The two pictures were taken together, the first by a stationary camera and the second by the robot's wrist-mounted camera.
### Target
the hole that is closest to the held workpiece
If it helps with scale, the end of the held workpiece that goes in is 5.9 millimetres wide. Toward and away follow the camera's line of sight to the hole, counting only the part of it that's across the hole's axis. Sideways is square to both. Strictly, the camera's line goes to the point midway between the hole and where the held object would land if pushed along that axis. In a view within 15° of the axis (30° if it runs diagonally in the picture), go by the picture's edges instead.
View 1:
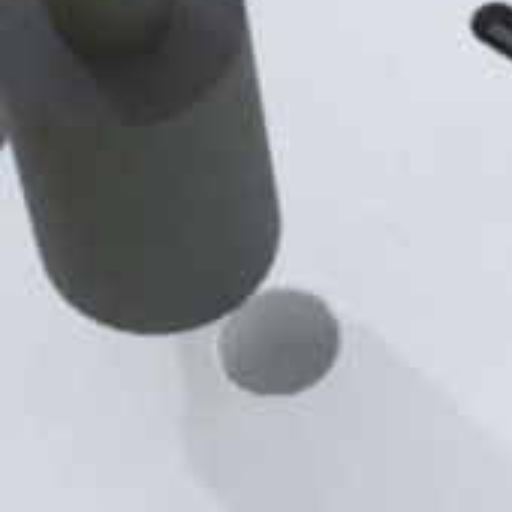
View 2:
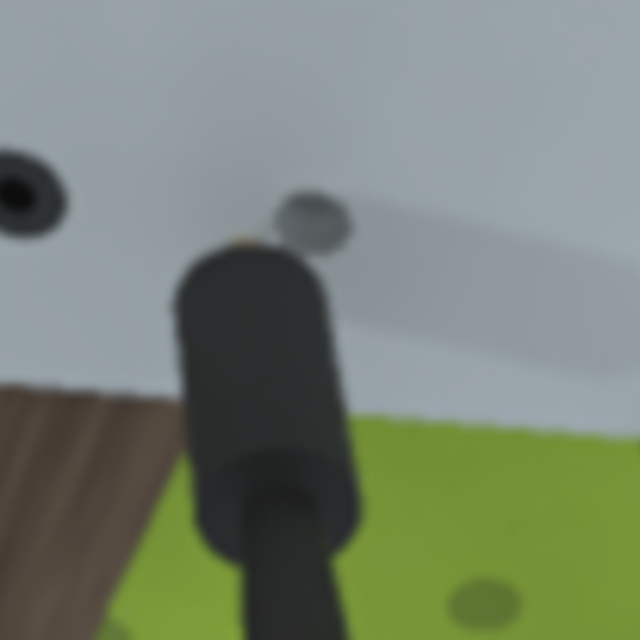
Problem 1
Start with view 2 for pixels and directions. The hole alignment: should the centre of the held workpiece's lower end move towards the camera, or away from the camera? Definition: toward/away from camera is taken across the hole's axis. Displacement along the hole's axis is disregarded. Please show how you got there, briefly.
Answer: View 2: tip at (244, 255), hole at (312, 227)
View 1: tip at (171, 283), hole at (277, 341)
Let g be the gap along the axis, d the offset away from view 2's camera, and s the offset to the right in view 2
s ≈ -5.8 mm
In view 2 it looks 2.6 mm out along the axis: 0.58 g + 0.81 d + 0.02 s = 2.6
In view 1 it looks 4.9 mm out along the axis: 0.49 g - 0.52 d - 0.7 s = 4.9
Solving: g = 3.0 mm, d = 1.2 mm
Answer: Towards

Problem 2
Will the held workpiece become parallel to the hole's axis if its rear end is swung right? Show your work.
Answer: Tip at (244, 255)
30 mm back along its center line: (277, 499)
If it were straight, that would be at (237, 502)
The difference has a component of 39.5 px right
At about 13.07 px/mm, that's 39.5 / 13.07 = 3.0 mm
Its rear end leans asin(3.0 / 30) = 6° that way, so its tip points left
Answer: No

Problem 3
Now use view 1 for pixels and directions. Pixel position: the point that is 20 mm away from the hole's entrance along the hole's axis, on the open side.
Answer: (215, 167)

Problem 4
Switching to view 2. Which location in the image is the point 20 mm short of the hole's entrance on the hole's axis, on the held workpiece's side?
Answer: (313, 381)

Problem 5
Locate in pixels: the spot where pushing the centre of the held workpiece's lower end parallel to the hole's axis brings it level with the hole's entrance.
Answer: (244, 234)

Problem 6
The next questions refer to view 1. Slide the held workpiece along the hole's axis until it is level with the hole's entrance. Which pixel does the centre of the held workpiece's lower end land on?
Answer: (180, 308)

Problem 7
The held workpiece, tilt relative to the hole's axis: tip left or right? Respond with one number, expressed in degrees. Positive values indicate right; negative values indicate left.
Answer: -4
